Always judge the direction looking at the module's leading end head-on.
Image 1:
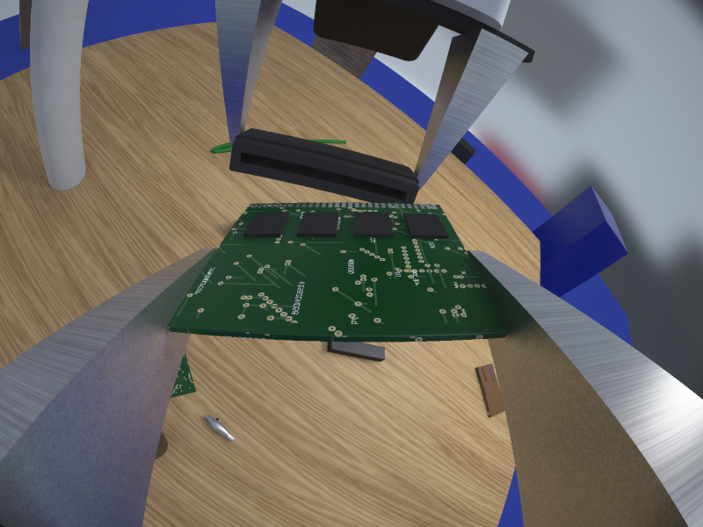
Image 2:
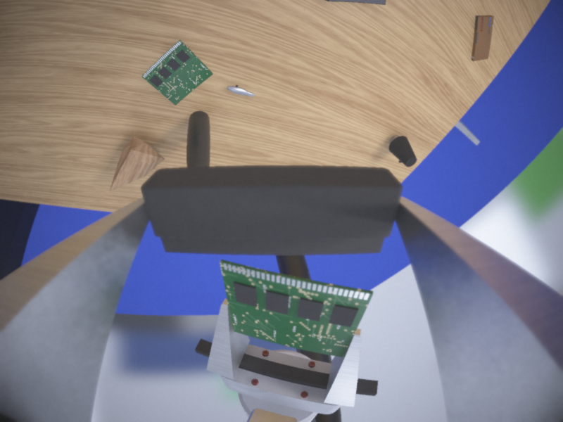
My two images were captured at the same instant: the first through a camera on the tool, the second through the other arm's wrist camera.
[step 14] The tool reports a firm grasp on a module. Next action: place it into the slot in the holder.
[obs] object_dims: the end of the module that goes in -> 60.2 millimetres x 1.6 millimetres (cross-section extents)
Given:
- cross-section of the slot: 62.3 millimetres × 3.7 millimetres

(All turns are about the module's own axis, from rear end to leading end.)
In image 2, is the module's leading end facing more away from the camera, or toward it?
Toward
